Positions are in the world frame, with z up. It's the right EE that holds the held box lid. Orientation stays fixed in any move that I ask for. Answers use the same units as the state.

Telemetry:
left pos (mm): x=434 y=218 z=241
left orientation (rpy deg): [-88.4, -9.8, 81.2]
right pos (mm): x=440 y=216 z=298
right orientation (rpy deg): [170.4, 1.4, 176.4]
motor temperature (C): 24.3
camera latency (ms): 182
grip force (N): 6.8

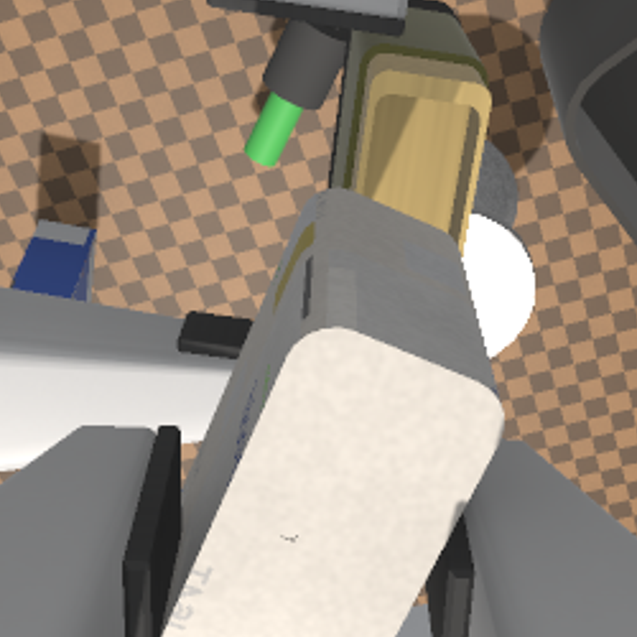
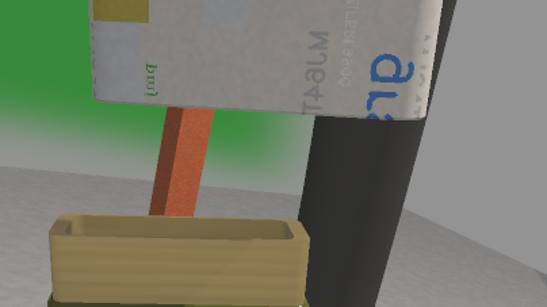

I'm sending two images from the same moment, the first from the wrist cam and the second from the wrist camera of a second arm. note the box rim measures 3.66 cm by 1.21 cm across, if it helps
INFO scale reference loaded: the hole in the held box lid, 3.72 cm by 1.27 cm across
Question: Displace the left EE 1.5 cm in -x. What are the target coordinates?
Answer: x=419 y=218 z=241
